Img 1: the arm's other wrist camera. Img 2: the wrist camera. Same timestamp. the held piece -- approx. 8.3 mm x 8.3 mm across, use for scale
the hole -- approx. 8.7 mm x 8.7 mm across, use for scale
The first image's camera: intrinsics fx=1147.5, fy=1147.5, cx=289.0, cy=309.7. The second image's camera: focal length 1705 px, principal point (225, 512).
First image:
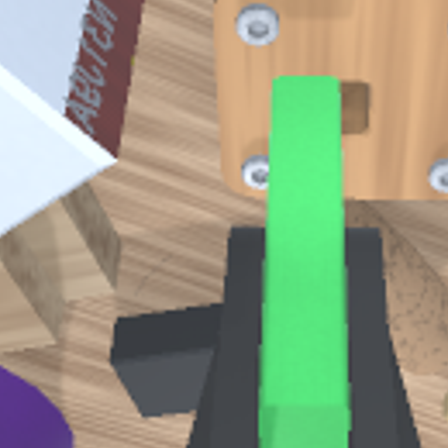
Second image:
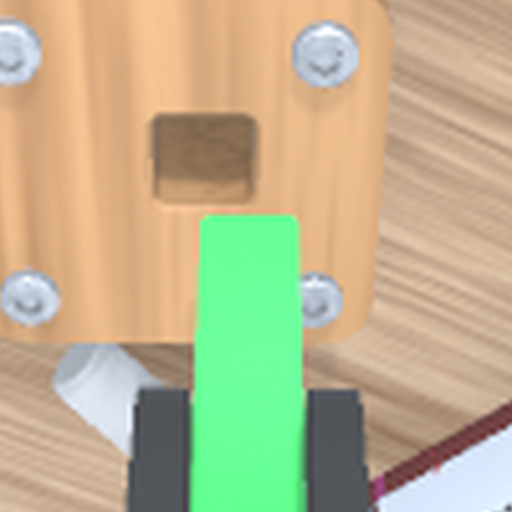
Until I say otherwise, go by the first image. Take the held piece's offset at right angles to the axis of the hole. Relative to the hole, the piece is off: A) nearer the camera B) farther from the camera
A

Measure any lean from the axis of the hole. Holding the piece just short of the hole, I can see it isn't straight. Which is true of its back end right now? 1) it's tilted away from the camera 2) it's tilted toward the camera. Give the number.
2

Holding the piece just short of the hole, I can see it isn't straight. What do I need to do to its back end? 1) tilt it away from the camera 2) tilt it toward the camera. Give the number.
1

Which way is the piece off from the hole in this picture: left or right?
left
